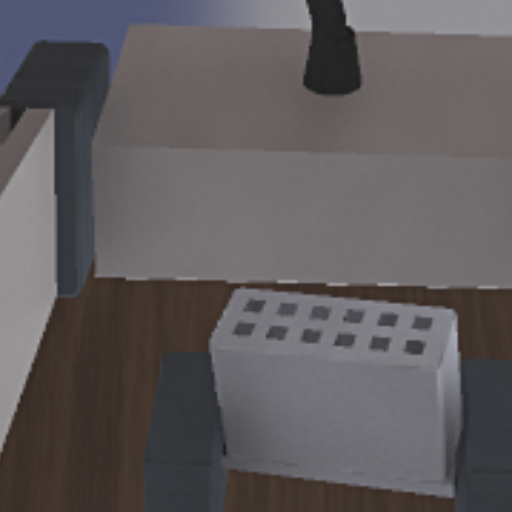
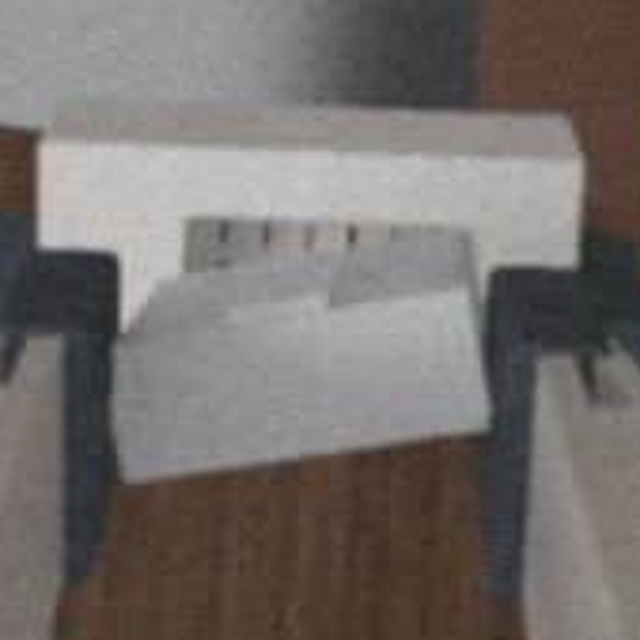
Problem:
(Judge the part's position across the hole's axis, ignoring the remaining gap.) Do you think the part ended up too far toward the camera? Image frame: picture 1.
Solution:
No

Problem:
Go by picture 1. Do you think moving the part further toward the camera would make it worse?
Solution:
No

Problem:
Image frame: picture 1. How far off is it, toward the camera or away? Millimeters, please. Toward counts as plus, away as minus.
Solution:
-3.5 mm

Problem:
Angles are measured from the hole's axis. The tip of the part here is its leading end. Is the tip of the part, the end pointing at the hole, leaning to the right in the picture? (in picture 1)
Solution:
No

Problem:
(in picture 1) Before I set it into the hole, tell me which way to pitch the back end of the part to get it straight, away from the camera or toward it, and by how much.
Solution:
Toward the camera by 3.5°

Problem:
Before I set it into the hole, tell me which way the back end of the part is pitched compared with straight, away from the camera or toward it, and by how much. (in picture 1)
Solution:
Away from the camera by 3.5°

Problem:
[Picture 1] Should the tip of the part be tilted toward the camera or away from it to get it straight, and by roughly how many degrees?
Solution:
Away from the camera, 3.5°

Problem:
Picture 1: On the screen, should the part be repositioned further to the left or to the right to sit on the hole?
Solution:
It should be repositioned further to the left.

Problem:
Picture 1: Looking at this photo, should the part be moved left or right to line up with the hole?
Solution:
It should be moved left.

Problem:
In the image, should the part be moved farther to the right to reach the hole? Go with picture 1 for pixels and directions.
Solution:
No
